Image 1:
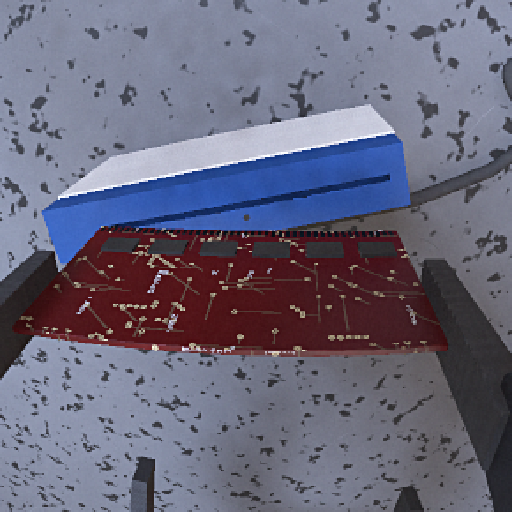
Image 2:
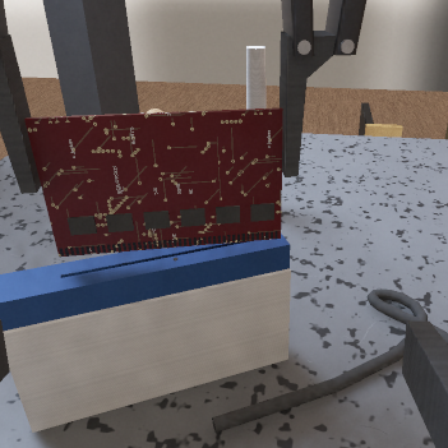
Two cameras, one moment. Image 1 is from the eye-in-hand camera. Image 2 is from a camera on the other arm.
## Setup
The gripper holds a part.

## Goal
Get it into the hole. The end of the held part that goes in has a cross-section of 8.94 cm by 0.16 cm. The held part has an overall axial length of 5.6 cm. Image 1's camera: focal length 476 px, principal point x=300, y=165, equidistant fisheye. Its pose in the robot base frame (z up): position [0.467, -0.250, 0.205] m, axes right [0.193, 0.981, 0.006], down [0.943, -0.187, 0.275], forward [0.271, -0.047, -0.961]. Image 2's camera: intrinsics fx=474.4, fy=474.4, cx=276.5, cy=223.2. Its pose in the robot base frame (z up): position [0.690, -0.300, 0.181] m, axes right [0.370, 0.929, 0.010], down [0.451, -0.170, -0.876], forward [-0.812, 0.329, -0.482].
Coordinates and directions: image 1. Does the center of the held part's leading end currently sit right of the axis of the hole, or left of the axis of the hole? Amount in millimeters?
Right, 2.4 mm
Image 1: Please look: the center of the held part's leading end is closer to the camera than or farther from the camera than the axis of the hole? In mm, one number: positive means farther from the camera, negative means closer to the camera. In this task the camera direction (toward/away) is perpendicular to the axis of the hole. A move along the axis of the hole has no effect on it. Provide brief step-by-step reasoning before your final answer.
Image 1: leading end at x=244, y=232, hole at x=243, y=205
Image 2: leading end at x=174, y=246, hole at x=173, y=254
Let g be the gap along the axis, d the offset away from image 1's camera, and s the offset to the right in image 1
s ≈ 2.4 mm
In image 1 it looks 7.6 mm out along the axis: 0.37 g + 0.93 d - 0.02 s = 7.6
In image 2 it looks 3.3 mm out along the axis: 0.85 g - 0.5 d - 0.18 s = 3.3
Solving: g = 7.5 mm, d = 5.2 mm
So: 5.2
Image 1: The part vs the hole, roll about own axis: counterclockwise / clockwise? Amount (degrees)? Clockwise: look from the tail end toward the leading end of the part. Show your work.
Across its leading end, its midline runs from x=108, y=228 to x=388, y=232
Matched to the hole, that would run from x=114, y=253 to x=388, y=205
So it's rolled about 12° clockwise
So: Clockwise, 12°
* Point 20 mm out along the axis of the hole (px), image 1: x=235, y=232
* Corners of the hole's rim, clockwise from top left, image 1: x=115, y=224, x=383, y=175, x=384, y=181, x=117, y=230
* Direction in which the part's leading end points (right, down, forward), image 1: [-0.01, -0.28, 0.96]
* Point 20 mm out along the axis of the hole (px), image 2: x=169, y=213
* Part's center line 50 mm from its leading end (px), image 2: x=160, y=128
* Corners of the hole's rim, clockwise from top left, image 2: x=66, y=274, x=266, y=235, x=268, y=237, x=66, y=276
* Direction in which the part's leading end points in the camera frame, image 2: [-0.01, 0.88, 0.48]
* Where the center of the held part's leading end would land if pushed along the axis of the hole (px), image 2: x=175, y=261
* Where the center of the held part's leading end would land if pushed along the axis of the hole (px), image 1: x=246, y=222
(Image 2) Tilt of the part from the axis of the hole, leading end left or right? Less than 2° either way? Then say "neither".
neither
